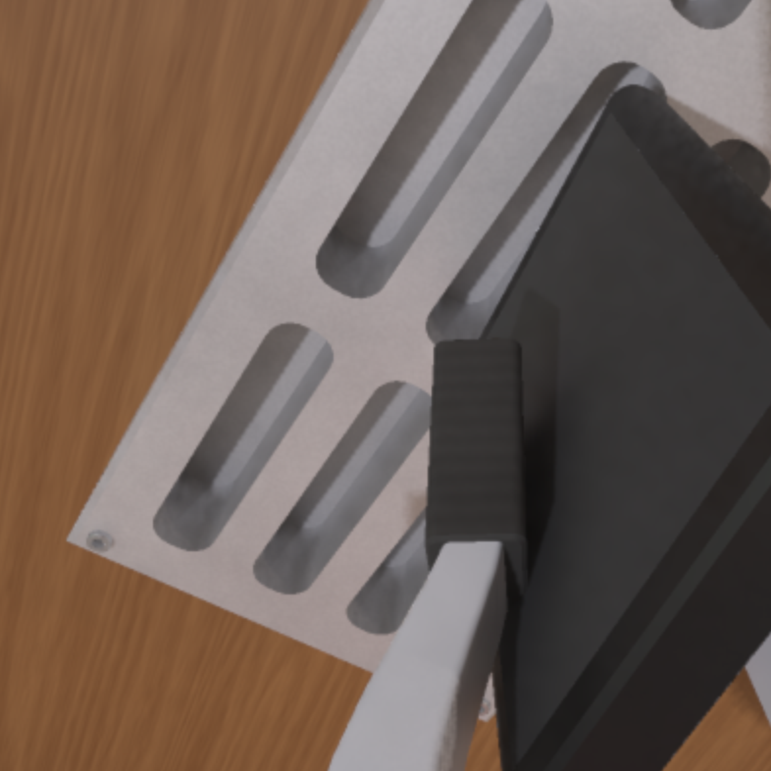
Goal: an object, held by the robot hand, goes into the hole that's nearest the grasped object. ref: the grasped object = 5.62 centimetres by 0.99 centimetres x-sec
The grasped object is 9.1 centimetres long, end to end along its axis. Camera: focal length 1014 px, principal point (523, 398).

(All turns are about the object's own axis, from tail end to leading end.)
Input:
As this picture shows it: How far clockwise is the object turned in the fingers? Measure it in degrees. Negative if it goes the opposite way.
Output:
29
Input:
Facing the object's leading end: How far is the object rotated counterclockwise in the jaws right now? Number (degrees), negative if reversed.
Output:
29
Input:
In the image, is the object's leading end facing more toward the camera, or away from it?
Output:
away
